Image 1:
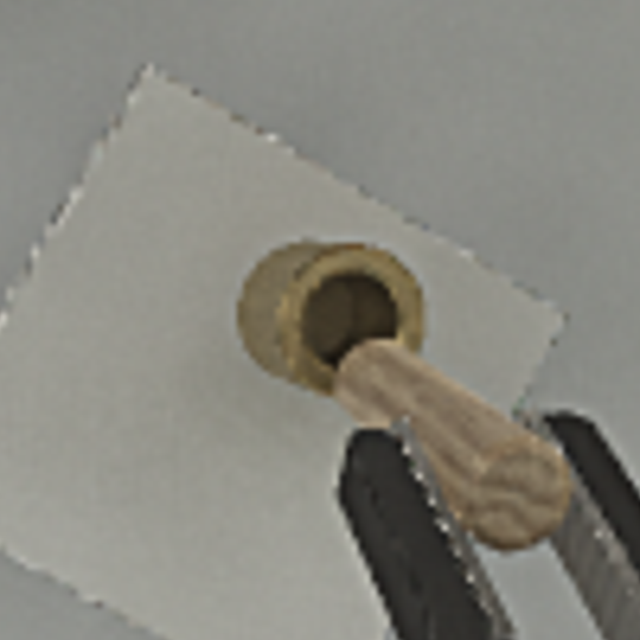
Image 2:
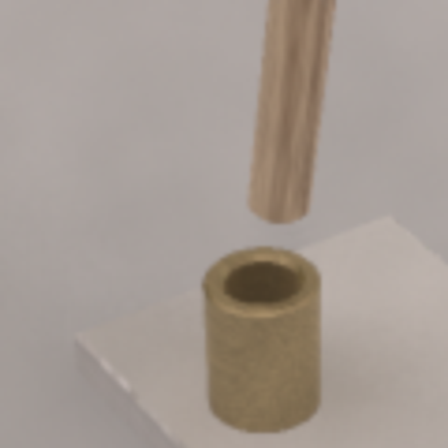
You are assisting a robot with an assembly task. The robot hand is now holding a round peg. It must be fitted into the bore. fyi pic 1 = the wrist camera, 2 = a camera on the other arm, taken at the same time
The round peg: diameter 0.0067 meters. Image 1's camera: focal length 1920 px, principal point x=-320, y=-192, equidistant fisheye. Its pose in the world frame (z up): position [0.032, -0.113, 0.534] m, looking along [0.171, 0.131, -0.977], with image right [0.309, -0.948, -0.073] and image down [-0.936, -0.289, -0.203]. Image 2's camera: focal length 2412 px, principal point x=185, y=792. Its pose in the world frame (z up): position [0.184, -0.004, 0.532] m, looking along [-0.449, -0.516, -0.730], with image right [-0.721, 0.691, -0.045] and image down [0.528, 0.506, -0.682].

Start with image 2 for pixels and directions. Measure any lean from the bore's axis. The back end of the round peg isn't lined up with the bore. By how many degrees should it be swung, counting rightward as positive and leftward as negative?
-7°
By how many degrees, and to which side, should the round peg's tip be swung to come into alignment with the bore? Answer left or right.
7 degrees, right
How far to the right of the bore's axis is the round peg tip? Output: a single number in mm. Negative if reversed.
1.9
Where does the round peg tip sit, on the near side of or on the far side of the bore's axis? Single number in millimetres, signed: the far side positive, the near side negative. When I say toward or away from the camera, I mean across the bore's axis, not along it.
3.7
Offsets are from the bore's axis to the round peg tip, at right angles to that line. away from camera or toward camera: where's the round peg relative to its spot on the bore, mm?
away from camera, 3.7 mm
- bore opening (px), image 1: x=354, y=322
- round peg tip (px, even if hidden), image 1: x=375, y=380
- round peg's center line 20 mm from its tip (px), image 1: x=429, y=424
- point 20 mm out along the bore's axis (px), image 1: x=430, y=338
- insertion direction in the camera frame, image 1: [0.07, 0.20, 0.98]
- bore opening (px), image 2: x=261, y=279
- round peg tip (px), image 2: x=278, y=210
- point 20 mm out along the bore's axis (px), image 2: x=257, y=111
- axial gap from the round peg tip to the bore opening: 5.9 mm
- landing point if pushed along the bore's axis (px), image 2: x=278, y=258
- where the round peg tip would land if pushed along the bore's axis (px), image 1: x=355, y=374
